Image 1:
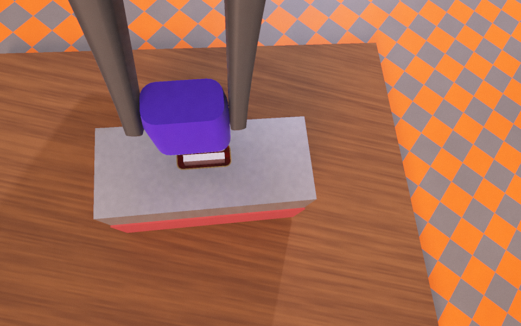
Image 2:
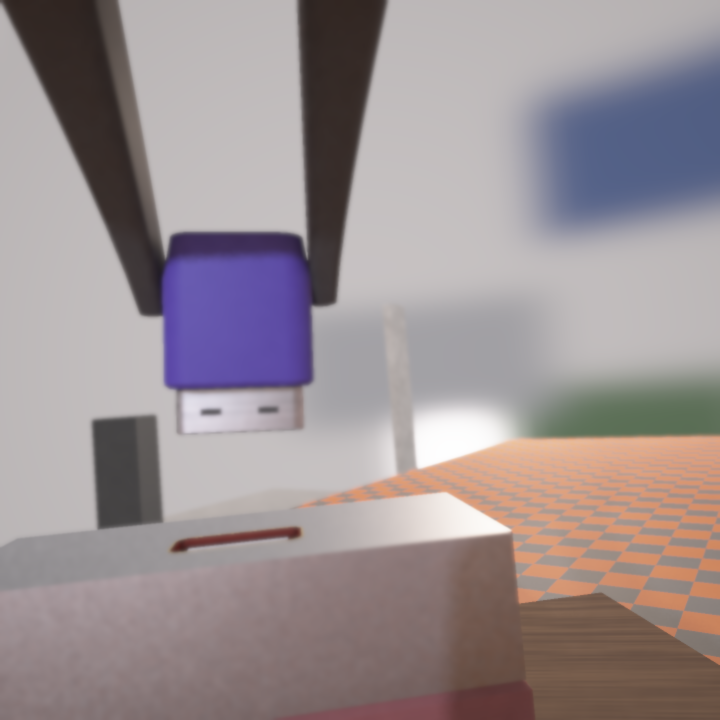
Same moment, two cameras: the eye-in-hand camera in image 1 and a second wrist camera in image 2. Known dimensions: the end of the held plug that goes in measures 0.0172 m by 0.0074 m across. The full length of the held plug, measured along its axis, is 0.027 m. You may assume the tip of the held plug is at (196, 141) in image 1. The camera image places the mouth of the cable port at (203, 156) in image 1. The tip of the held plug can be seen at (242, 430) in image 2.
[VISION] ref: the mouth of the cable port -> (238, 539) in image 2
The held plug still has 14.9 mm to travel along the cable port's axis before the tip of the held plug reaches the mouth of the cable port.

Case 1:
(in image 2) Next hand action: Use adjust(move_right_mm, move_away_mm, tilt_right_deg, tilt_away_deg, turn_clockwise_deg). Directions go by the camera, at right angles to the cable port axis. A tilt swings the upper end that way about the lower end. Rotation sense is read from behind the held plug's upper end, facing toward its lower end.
adjust(-1.6, 0.2, -3, 0, 0)
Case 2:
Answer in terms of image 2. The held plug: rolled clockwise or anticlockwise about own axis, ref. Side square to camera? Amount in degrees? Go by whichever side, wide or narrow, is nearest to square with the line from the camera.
clockwise, 4°
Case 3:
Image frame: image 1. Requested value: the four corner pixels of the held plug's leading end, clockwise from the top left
(166, 132), (224, 127), (226, 151), (166, 156)
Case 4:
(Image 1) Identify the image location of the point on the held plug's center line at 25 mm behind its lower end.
(183, 105)
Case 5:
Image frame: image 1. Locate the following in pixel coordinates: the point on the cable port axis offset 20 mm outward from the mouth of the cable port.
(200, 135)
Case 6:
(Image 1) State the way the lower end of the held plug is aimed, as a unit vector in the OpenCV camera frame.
[-0.06, 0.27, 0.96]
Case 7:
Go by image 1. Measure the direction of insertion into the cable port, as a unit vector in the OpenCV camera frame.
[-0.11, 0.27, 0.96]
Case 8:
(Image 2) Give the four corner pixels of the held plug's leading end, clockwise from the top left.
(174, 435), (184, 431), (302, 427), (304, 430)
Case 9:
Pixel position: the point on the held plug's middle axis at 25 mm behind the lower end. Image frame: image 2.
(238, 255)
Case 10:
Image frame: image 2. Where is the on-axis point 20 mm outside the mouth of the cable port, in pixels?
(228, 395)
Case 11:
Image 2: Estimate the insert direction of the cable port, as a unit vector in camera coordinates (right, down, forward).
[0.08, 1.00, -0.05]
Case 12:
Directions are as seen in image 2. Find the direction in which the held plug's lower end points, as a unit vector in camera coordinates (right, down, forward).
[0.03, 1.00, -0.06]
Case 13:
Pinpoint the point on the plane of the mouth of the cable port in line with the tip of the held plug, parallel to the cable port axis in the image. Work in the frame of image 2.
(249, 537)
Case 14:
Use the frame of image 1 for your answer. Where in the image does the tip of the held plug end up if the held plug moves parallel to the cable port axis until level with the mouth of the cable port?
(199, 156)
